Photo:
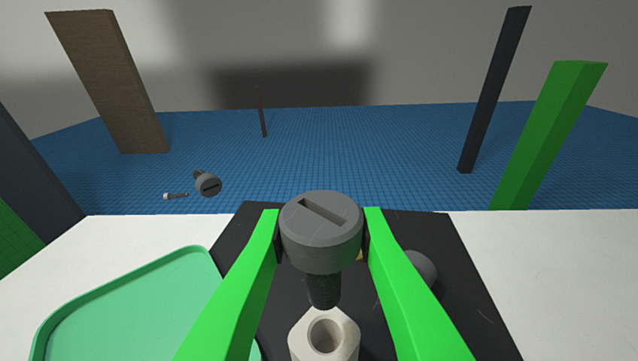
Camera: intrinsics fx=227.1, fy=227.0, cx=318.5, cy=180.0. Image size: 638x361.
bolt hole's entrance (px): x=325, y=333
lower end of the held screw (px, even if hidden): x=324, y=295
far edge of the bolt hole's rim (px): x=325, y=317
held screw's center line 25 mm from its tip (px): x=323, y=267
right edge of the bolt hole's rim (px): x=341, y=332
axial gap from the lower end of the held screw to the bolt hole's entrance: 36.7 mm
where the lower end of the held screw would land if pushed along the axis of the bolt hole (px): x=325, y=326
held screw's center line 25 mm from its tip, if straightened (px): x=323, y=267
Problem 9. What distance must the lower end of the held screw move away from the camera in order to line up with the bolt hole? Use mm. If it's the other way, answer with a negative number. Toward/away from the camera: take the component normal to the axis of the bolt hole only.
-4.4
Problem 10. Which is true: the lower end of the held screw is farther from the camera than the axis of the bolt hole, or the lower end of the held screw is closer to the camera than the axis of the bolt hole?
farther
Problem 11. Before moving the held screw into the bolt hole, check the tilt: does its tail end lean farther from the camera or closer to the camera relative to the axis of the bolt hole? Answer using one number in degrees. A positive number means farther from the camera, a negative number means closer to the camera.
0
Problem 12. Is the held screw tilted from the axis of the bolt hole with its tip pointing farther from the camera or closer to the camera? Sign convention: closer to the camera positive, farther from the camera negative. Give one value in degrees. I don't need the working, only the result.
0
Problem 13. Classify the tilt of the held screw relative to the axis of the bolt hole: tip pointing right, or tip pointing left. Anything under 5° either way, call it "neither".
neither
